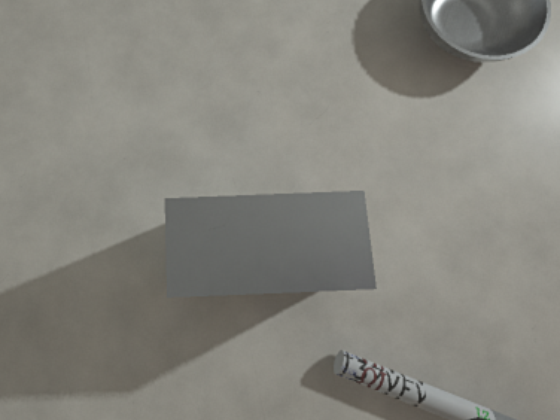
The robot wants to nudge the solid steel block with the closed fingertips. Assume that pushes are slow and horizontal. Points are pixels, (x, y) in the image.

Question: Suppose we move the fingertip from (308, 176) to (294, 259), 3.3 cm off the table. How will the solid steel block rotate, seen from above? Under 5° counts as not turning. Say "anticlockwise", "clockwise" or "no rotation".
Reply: clockwise

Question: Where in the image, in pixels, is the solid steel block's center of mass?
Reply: (257, 248)

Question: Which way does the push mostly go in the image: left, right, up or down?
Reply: down
